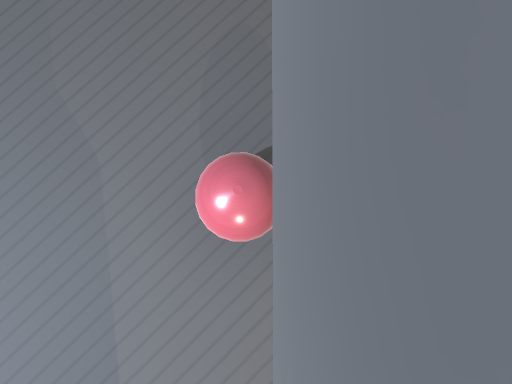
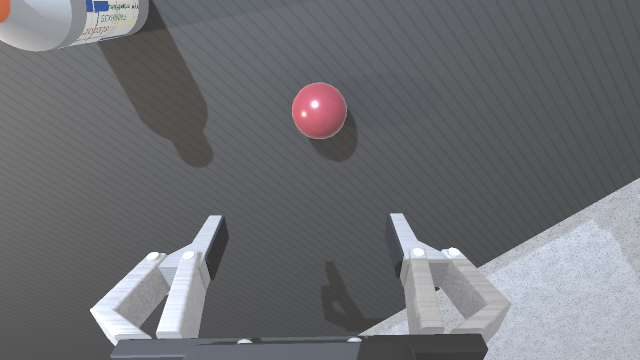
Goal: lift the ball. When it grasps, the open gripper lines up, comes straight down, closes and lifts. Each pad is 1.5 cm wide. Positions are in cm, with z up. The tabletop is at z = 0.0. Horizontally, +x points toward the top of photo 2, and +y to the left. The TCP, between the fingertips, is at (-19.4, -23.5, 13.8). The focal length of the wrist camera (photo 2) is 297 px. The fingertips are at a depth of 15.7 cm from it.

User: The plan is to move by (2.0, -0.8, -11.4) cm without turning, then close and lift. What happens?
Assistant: It's held firmly, and lifts cleanly.

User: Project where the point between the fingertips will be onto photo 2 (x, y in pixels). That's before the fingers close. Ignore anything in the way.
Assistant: (319, 117)

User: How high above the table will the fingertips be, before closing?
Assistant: 2.5 cm

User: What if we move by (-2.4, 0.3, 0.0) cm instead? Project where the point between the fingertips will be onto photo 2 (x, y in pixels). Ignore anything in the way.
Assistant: (303, 258)

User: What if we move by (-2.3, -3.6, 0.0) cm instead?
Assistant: (370, 257)
